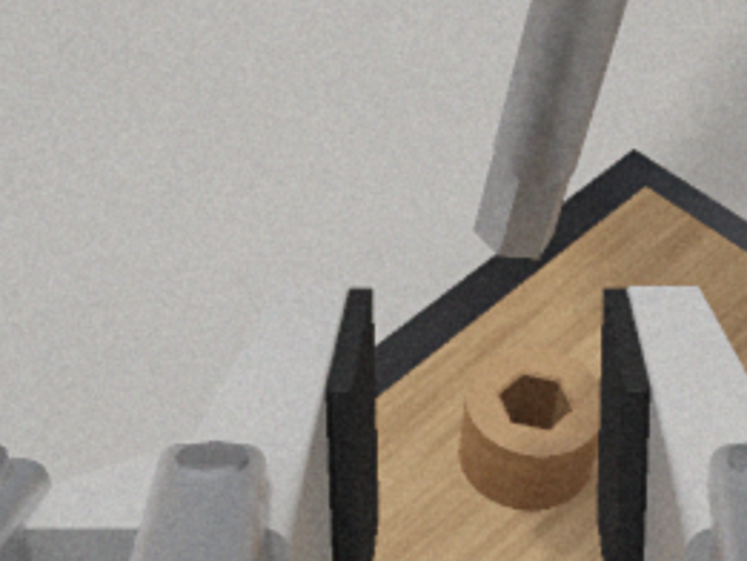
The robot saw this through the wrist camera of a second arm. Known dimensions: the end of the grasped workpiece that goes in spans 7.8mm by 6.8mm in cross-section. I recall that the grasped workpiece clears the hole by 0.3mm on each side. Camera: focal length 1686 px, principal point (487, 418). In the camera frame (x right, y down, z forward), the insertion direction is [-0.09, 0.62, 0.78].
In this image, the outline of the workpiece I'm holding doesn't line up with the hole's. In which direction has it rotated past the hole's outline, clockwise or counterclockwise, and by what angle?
Counterclockwise, 18.6°.
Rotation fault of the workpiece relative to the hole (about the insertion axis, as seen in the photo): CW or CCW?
CCW
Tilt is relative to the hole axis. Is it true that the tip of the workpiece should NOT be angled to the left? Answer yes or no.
yes
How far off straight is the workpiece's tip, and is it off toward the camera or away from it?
4.3°, toward the camera
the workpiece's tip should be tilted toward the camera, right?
no
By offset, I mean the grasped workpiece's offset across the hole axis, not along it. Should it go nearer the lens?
No
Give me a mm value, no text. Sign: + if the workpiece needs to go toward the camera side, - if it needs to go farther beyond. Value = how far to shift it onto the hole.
-8
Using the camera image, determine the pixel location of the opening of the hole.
(535, 400)
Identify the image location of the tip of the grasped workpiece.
(512, 236)
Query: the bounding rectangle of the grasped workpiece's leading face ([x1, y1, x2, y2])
[479, 214, 544, 258]
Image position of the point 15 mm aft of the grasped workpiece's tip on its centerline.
(547, 112)
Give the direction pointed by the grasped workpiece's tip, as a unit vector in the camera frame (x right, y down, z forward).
[-0.20, 0.66, 0.73]
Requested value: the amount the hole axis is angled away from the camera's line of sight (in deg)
39.7
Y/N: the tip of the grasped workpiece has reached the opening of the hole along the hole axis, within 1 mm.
no
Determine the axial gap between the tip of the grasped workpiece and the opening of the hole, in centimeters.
3.3
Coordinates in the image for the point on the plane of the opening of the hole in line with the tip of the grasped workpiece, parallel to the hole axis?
(482, 444)
